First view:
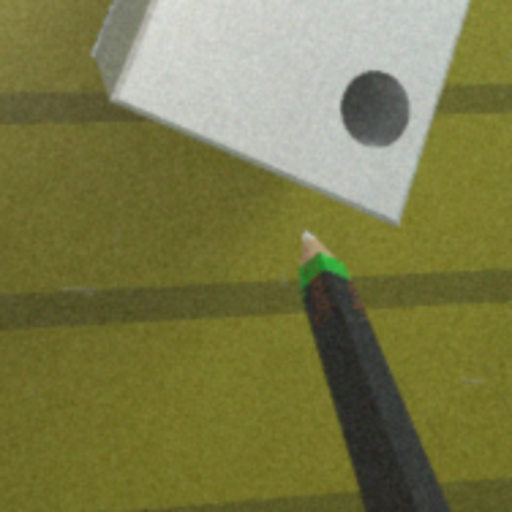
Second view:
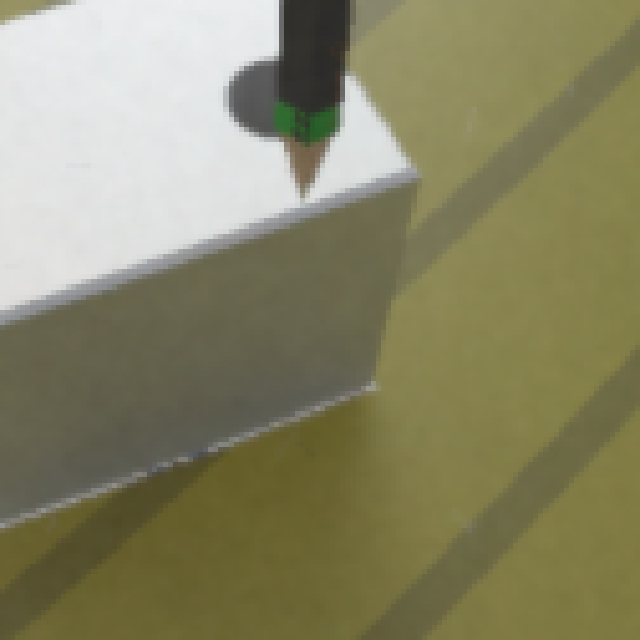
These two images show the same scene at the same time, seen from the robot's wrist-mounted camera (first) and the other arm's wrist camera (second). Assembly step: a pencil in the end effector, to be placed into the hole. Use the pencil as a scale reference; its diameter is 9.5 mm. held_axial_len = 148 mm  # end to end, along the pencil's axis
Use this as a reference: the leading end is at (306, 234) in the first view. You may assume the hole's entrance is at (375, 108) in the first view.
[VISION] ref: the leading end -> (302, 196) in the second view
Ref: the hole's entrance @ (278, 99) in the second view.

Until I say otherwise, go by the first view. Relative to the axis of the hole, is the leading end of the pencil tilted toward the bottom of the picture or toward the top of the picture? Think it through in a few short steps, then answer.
Leading end at (306, 234)
50 mm back along its center line: (356, 372)
If it were straight, that would be at (399, 356)
The difference has a component of 14.2 px toward the bottom of the picture
At about 7.88 px/mm, that's 14.2 / 7.88 = 1.8 mm
Its back end leans asin(1.8 / 50) = 2° that way, so its leading end points toward the top of the picture
So: up
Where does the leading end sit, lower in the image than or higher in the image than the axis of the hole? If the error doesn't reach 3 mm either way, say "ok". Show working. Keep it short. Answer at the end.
Leading end at (306, 234), hole at (375, 108)
Gap along the axis ≈ 13.1 mm
Pushed straight in, it lands at (289, 211)
Its miss has a component of 99.5 px toward the bottom of the picture
Scale that way ≈ 5.13 px/mm
Offset = 99.5 / 5.13 = 19.4 mm
So: lower
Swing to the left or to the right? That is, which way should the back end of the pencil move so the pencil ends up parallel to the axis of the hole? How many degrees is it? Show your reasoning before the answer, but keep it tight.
Leading end at (306, 234)
50 mm back along its center line: (356, 372)
If it were straight, that would be at (399, 356)
The difference has a component of 42.9 px to the left
At about 6.68 px/mm, that's 42.9 / 6.68 = 6.4 mm
Its back end leans asin(6.4 / 50) = 7° that way, so its leading end points to the right
So: right, 7°
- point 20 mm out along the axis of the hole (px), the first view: (410, 132)
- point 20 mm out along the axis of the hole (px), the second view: (289, 7)
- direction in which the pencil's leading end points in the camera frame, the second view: [0.07, 0.62, 0.78]
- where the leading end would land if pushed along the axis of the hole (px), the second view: (293, 253)
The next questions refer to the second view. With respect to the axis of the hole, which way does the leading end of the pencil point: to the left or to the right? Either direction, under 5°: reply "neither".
neither
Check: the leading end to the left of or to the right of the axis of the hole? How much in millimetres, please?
right, 5.3 mm
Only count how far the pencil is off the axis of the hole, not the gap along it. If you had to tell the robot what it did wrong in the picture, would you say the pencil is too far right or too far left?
I'd say it's too far right.
